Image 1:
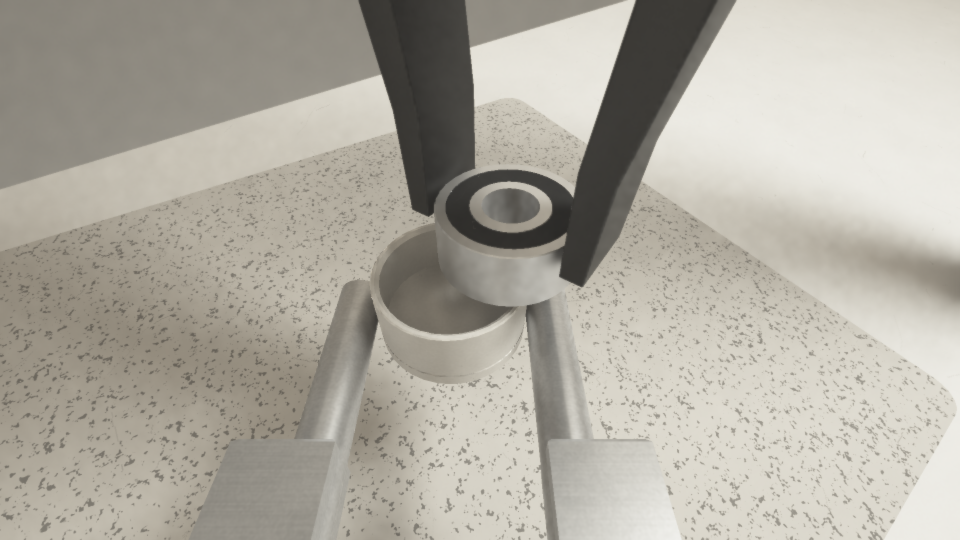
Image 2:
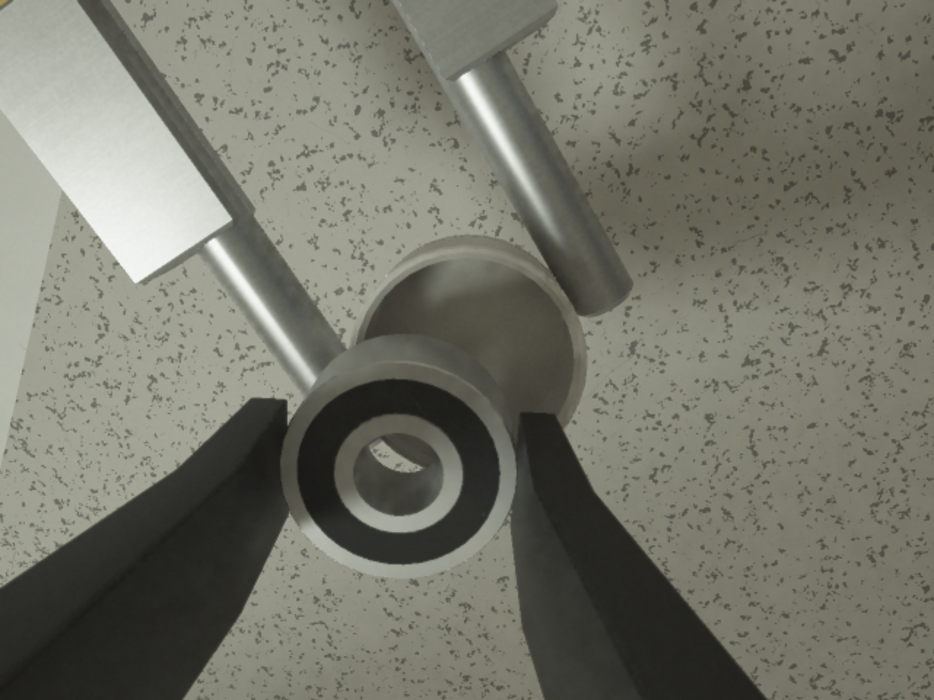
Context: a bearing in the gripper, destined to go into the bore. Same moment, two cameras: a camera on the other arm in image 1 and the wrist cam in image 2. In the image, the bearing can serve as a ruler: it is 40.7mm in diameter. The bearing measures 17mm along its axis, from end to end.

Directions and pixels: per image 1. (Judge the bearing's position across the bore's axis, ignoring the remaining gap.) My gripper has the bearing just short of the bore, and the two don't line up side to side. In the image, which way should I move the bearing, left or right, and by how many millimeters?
Left, 16.8 mm

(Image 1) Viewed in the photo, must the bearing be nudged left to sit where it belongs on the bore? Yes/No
Yes

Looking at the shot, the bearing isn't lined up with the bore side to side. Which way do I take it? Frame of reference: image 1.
Left

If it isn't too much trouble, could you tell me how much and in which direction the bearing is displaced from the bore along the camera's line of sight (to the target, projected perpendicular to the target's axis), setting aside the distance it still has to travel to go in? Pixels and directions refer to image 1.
5.1 mm away from the camera

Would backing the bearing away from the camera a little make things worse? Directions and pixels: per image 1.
Yes

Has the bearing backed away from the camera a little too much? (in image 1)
Yes

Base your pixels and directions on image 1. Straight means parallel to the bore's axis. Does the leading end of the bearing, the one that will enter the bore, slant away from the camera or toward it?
toward

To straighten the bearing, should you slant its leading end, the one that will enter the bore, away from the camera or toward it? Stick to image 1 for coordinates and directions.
away
